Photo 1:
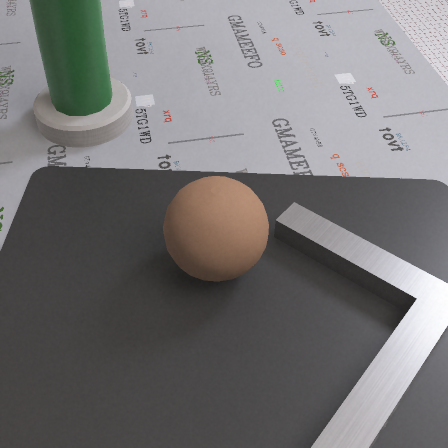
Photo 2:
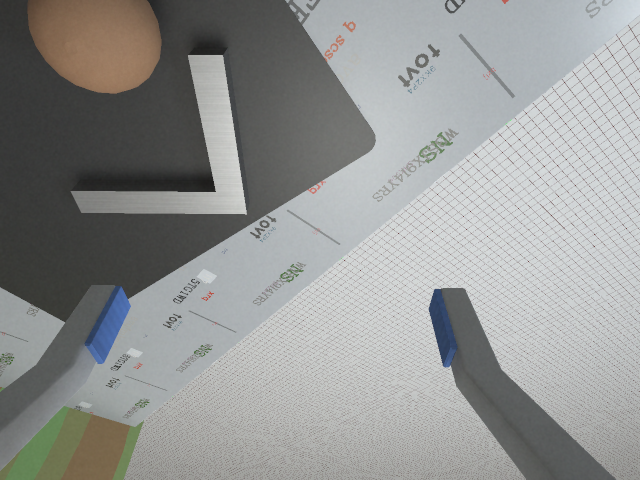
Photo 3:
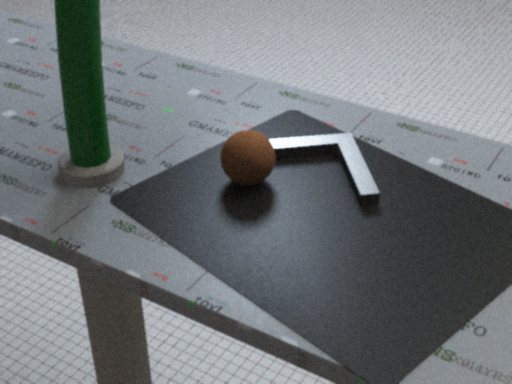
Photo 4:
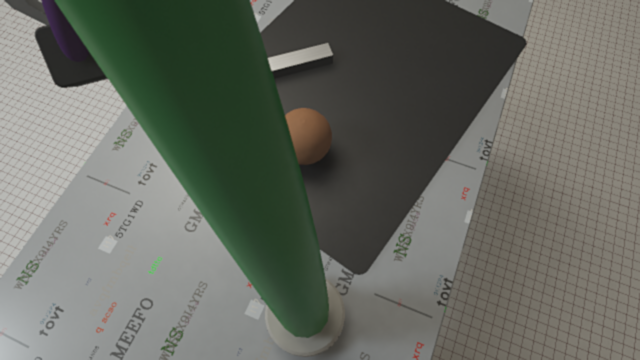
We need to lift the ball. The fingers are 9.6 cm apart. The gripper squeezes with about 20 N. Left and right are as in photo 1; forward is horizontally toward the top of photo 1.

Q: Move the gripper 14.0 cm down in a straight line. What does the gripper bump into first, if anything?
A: Nothing
